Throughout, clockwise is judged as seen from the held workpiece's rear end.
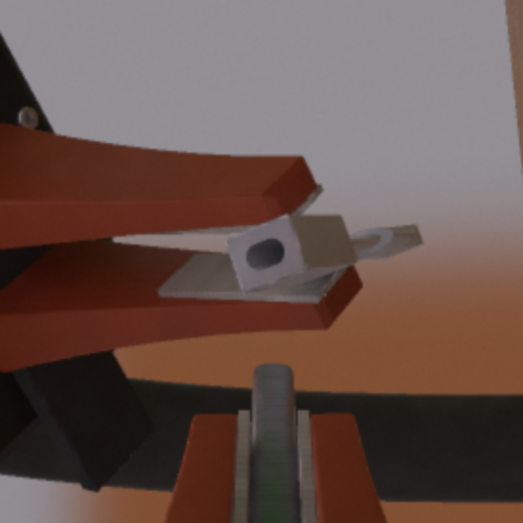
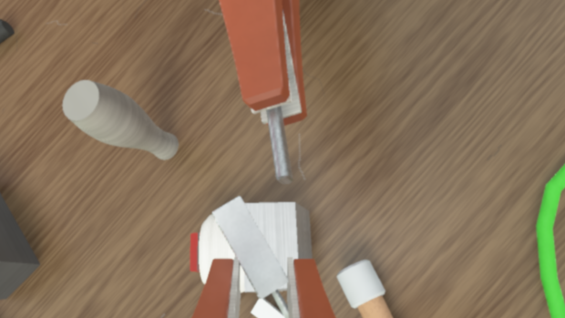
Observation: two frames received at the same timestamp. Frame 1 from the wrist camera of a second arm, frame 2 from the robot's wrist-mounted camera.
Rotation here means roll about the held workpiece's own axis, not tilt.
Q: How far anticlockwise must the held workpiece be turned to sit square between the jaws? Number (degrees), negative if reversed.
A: 5
